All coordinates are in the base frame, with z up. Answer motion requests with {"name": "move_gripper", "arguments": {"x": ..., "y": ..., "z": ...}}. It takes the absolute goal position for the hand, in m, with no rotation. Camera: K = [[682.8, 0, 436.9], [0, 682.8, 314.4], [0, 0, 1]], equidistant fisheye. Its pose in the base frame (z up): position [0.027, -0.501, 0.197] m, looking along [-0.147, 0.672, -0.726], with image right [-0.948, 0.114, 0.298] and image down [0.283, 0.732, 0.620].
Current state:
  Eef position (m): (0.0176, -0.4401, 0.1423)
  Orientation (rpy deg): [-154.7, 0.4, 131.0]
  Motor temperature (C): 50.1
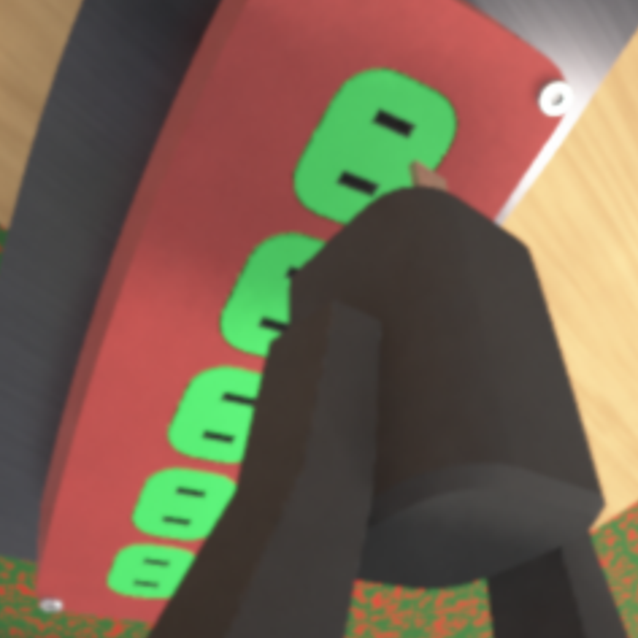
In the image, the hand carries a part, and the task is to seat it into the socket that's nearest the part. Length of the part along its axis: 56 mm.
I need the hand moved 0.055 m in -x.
{"name": "move_gripper", "arguments": {"x": -0.0374, "y": -0.4401, "z": 0.1423}}
